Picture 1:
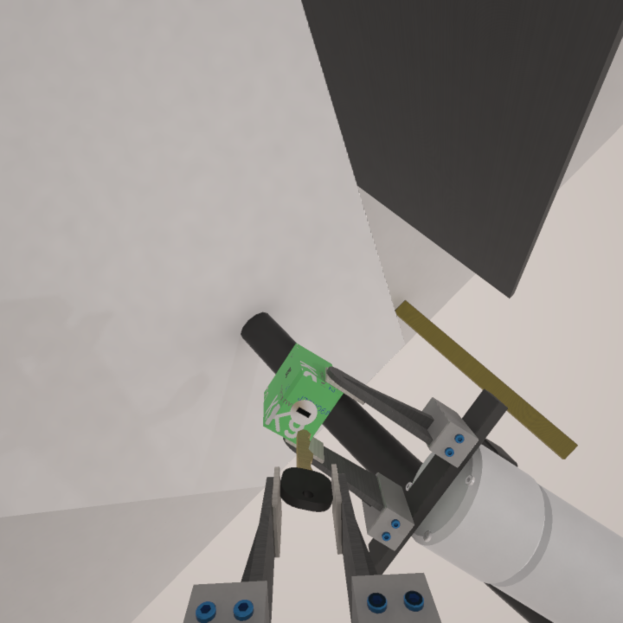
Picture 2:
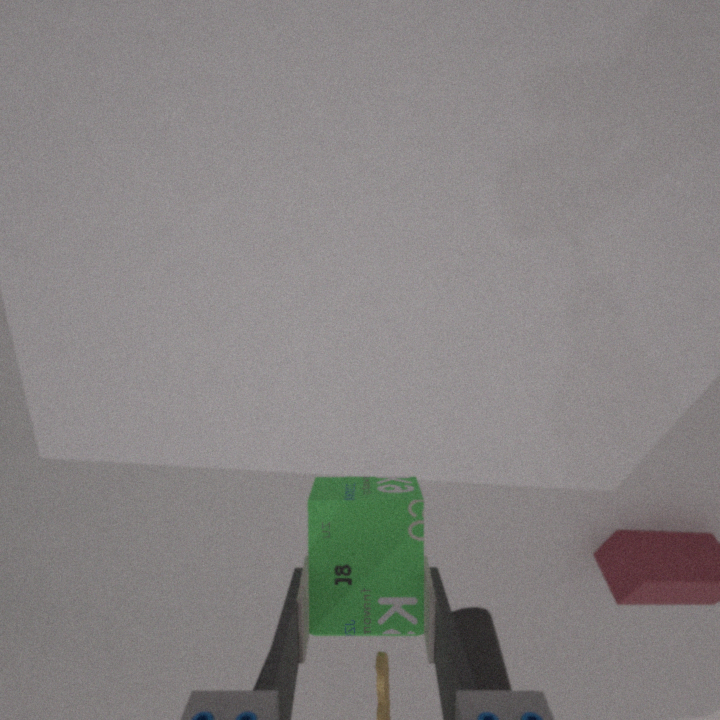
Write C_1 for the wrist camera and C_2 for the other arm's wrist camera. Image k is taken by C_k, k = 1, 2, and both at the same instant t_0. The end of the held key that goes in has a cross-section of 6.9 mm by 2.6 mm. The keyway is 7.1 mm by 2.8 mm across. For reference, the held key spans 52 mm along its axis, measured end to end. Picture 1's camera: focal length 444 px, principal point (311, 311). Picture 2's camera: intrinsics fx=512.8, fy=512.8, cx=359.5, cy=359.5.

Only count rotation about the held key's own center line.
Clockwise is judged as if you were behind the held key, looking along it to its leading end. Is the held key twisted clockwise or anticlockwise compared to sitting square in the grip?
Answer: Clockwise
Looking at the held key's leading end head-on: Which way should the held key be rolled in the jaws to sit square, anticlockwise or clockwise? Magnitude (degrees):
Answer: 16.1° clockwise
